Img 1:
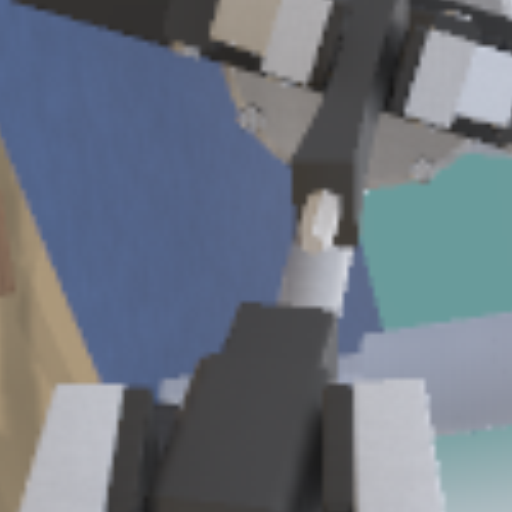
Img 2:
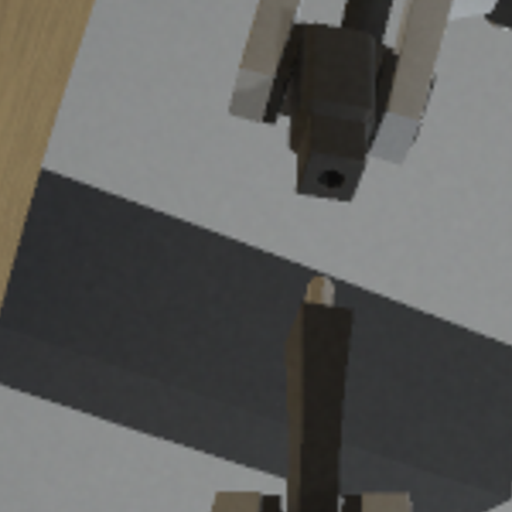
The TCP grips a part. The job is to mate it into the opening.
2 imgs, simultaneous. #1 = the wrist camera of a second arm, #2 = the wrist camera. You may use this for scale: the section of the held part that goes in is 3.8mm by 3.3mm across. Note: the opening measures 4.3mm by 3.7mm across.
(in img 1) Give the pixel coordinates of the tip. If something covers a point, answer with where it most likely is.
(312, 244)
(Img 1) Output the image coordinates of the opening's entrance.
(289, 346)
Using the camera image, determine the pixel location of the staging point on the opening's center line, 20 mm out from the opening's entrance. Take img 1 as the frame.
(328, 228)
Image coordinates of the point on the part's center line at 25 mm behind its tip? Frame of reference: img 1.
(348, 120)
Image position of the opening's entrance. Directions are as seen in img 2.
(330, 179)
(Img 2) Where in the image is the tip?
(320, 280)
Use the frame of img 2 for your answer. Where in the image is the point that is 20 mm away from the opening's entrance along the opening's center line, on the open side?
(329, 286)
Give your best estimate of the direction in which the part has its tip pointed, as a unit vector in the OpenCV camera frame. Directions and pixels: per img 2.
[-0.01, -0.87, 0.49]
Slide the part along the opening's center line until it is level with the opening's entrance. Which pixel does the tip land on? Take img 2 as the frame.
(322, 163)
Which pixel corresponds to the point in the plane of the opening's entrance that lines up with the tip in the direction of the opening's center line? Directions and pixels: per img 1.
(270, 372)
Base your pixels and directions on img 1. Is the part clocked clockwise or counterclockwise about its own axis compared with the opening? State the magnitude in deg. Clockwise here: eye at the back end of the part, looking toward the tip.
Unclear from this view: probably between 21.0° clockwise and 15.0° counterclockwise. A closer look or another angle would help.
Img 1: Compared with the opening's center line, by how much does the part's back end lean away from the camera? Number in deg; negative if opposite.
-1.3
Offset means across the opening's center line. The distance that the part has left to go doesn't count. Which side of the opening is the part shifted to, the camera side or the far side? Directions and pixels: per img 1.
The far side, 4 mm.
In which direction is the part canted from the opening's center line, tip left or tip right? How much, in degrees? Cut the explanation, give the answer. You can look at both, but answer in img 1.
Right, 1.4°
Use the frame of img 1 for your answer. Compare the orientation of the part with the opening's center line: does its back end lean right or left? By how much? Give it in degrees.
Left, 1.4°
